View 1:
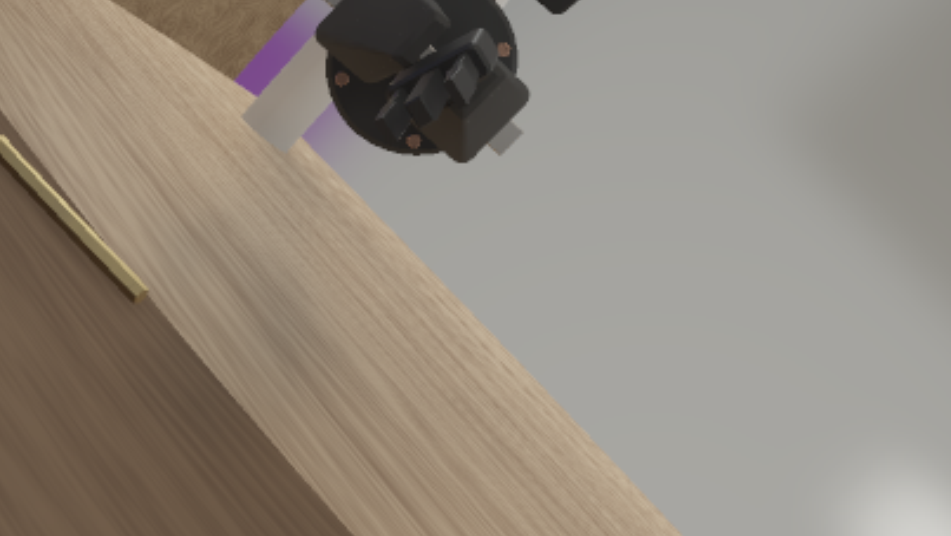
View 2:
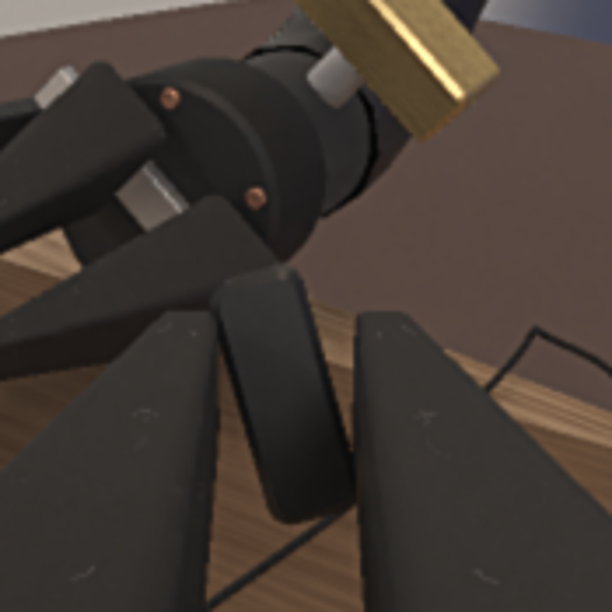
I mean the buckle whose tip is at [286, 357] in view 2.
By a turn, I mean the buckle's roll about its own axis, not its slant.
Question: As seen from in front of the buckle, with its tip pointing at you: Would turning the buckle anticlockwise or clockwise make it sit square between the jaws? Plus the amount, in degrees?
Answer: 16.4° anticlockwise
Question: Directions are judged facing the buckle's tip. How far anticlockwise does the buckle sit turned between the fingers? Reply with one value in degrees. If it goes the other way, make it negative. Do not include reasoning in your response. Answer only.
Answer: -16.4
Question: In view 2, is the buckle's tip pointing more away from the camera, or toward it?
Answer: Away
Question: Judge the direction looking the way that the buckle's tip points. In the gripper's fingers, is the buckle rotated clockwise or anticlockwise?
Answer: Anticlockwise
